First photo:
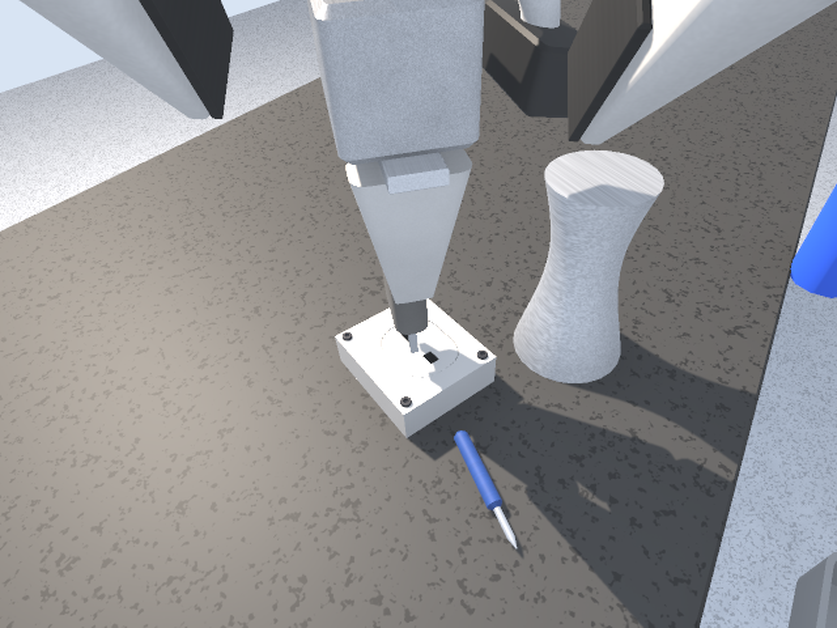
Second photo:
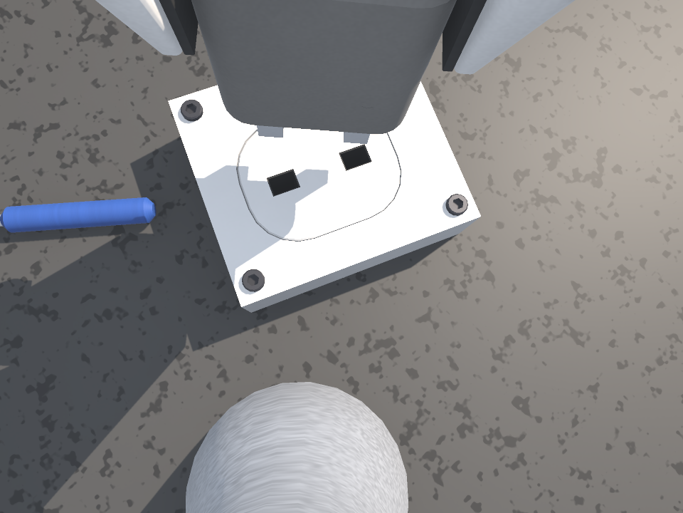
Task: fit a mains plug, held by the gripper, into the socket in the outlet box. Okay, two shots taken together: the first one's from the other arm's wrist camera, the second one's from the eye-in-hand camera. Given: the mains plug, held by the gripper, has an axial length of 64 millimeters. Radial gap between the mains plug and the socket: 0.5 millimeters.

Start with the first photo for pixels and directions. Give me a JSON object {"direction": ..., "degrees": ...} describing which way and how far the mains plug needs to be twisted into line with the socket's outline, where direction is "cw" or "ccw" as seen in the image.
{"direction": "ccw", "degrees": 24}
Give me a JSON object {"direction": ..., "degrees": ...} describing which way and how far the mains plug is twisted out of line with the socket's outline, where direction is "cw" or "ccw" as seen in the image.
{"direction": "cw", "degrees": 24}
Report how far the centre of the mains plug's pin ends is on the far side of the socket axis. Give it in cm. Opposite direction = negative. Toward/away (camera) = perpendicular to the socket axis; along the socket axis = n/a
-0.3
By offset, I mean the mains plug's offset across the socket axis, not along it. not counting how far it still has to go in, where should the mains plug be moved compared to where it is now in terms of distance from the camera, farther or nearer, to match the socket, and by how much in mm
farther, 3 mm
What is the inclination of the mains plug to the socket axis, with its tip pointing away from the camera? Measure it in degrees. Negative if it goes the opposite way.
-1
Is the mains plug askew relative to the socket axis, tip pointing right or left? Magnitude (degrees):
Right, 1 degree
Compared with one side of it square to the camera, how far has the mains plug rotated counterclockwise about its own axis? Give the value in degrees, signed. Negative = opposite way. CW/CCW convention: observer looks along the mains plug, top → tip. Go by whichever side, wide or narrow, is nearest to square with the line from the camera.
7
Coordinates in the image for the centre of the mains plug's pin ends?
(409, 335)
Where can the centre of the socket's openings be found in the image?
(419, 346)
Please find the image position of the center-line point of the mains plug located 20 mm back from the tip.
(406, 308)
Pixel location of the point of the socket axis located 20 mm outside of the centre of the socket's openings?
(417, 321)
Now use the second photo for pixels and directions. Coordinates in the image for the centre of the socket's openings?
(319, 169)
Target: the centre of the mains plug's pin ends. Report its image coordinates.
(313, 133)
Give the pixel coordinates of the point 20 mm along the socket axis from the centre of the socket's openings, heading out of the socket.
(320, 140)
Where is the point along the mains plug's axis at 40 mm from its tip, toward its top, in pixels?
(319, 38)
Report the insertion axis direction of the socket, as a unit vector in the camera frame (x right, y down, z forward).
[-0.06, 0.18, 0.98]
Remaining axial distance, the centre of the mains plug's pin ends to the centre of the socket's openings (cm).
1.2 cm
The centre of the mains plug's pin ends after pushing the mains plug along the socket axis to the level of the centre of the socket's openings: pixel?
(313, 152)
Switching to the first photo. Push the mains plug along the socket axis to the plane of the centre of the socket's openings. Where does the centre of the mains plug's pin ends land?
(411, 350)
